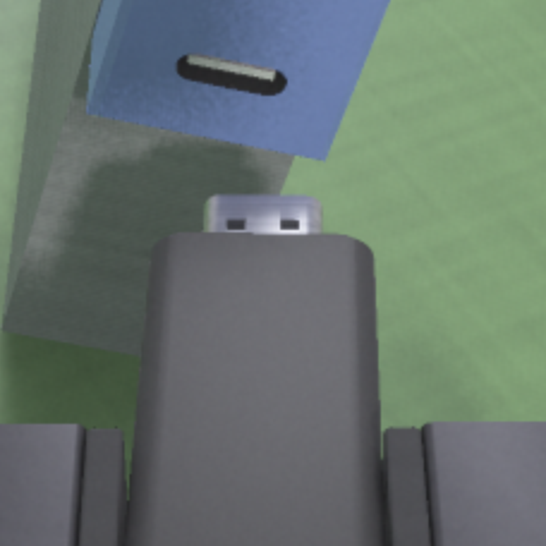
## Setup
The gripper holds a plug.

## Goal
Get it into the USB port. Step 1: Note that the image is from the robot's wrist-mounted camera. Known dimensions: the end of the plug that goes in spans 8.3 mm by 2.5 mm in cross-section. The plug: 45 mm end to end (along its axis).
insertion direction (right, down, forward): [0.01, -0.60, 0.80]
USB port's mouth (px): (231, 74)
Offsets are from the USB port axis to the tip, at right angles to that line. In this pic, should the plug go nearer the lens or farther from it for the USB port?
Farther
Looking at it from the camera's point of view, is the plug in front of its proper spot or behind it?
front
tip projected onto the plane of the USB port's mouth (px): (262, 67)
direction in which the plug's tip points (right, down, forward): [0.03, -0.53, 0.85]
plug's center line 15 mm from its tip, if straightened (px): (264, 375)
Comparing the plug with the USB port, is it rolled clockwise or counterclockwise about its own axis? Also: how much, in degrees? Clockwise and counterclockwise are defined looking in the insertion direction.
16 degrees counterclockwise
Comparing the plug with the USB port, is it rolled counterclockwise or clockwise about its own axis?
counterclockwise
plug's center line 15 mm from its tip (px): (259, 361)
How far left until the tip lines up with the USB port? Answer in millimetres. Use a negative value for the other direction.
+2
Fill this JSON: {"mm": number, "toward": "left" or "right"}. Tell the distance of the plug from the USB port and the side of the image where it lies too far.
{"mm": 2, "toward": "right"}
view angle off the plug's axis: 41 degrees
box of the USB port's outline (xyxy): [175, 53, 287, 95]
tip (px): (263, 206)
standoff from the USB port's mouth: 14 mm
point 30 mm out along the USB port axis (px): (228, 389)
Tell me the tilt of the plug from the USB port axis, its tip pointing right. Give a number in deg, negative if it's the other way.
+1
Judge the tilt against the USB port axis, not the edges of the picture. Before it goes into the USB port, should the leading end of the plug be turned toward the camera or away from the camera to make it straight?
toward
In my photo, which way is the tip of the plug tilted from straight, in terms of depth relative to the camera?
Away from the camera
